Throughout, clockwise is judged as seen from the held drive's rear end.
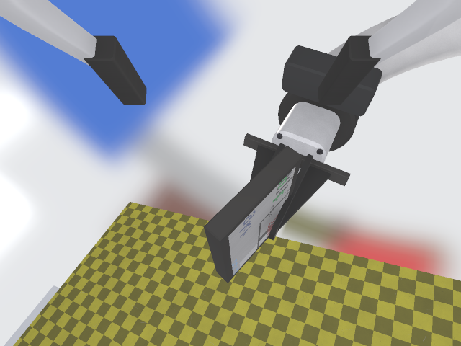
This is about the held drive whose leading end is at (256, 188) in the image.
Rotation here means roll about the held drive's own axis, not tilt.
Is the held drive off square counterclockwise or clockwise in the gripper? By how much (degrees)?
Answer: Counterclockwise, 16°
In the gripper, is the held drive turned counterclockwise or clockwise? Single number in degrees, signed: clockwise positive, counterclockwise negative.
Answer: -16
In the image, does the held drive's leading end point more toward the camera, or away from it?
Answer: Toward
